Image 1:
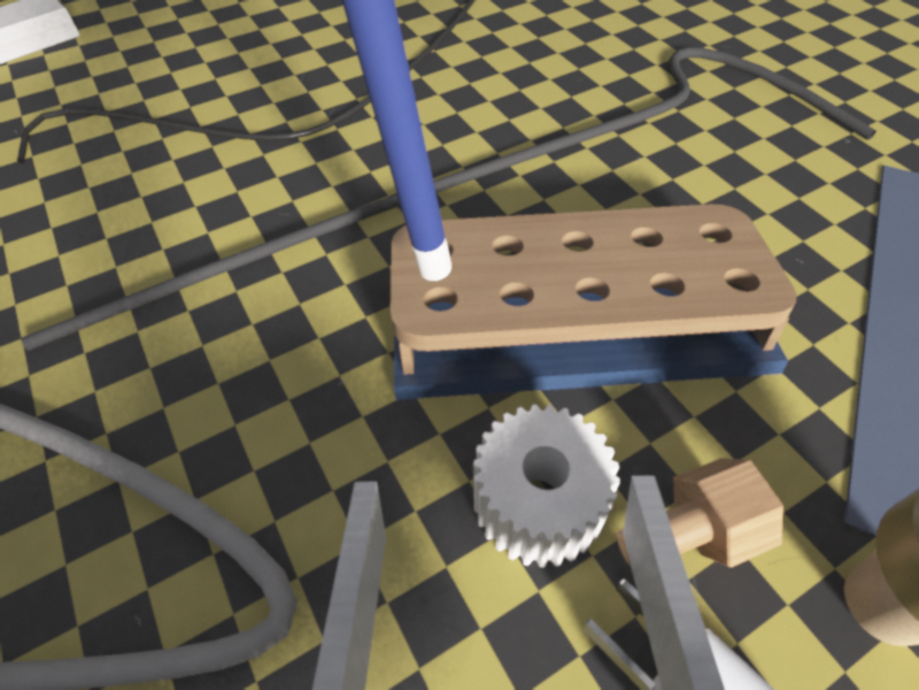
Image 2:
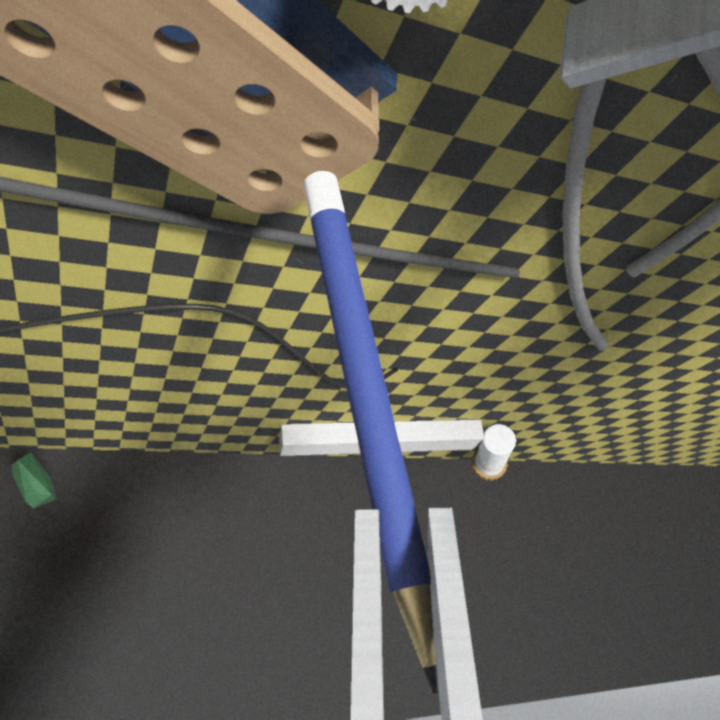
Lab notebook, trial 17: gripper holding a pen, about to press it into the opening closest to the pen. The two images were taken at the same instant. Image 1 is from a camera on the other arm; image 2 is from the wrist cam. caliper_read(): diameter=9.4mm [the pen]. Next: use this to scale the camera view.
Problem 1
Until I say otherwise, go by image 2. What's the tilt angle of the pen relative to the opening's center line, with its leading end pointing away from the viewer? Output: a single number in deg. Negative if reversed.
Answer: 2

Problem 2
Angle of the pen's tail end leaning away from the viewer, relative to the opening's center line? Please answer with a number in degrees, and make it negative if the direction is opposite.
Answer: -2

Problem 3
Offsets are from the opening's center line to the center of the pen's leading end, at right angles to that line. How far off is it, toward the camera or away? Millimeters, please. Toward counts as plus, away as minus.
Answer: -1.3 mm

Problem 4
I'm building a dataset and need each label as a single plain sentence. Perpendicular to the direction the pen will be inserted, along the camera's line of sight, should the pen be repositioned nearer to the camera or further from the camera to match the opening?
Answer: It should be repositioned nearer to the camera.

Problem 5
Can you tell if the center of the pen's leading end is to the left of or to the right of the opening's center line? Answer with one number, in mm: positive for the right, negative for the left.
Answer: 0.1

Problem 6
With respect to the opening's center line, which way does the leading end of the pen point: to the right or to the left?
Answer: Left

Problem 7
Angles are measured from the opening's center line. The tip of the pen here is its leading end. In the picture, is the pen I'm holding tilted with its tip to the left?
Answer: Yes
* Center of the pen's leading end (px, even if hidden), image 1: (435, 269)
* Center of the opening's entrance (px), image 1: (440, 299)
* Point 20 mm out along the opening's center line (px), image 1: (437, 247)
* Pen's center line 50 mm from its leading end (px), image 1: (399, 125)
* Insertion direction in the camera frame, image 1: [0.02, 0.67, 0.74]
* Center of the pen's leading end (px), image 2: (319, 180)
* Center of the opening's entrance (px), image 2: (319, 144)
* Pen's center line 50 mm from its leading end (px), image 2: (355, 342)
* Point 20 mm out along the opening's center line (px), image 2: (318, 204)
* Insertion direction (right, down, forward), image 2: [-0.02, -0.93, 0.37]
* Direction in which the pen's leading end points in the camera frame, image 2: [-0.20, -0.90, 0.38]
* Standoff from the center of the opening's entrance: 11.1 mm
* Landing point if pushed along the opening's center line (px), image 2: (319, 147)
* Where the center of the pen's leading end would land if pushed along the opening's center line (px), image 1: (437, 297)

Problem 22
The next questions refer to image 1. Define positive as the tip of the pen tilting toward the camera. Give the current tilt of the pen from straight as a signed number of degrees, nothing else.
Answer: -9

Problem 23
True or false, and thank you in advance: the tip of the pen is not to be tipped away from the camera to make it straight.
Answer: True

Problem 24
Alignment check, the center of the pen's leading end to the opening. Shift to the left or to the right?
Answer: Right

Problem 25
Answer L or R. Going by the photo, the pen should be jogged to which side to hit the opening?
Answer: R
